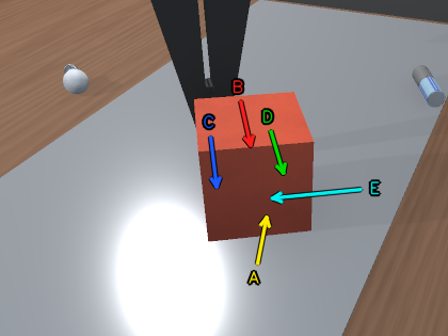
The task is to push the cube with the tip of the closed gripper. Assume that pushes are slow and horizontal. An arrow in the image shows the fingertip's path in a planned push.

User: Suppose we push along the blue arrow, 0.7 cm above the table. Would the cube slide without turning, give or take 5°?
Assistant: No
